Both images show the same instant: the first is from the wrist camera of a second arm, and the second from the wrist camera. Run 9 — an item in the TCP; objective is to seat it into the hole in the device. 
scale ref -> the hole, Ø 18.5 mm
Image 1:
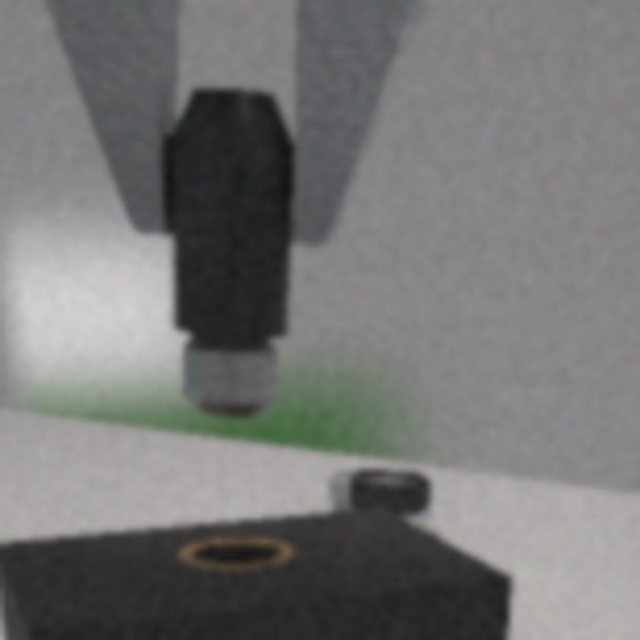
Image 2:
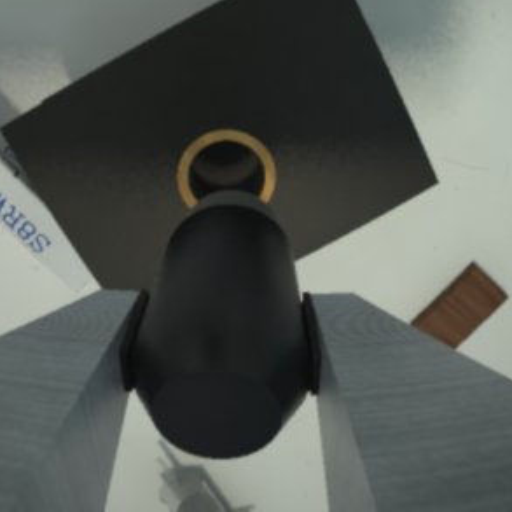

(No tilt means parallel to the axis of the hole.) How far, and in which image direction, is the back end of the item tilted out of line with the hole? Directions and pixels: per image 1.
4° to the right
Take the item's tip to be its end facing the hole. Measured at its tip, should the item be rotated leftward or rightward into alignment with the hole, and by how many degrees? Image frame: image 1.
Rightward, 4°
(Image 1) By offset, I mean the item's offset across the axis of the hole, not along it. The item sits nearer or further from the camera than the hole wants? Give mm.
Further, 1.8 mm.
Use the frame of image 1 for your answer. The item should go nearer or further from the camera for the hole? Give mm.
Nearer, 1.8 mm.
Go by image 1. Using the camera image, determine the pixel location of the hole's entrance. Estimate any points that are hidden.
(236, 552)
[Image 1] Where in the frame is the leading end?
(229, 411)
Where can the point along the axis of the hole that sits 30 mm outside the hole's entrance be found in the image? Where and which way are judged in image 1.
(229, 392)
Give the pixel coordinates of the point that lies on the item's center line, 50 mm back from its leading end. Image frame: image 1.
(234, 99)
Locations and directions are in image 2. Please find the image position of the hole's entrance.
(226, 177)
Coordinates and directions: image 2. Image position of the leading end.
(232, 229)
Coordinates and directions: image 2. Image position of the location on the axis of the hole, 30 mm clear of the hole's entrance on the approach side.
(230, 229)
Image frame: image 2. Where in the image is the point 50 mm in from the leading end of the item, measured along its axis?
(217, 411)
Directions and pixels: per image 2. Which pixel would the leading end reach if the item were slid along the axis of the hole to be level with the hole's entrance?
(228, 184)
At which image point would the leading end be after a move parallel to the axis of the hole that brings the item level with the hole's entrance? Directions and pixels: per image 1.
(236, 550)
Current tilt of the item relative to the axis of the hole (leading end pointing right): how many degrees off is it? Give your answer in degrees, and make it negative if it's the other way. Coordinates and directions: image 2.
4
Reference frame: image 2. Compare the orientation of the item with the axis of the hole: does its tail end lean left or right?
left
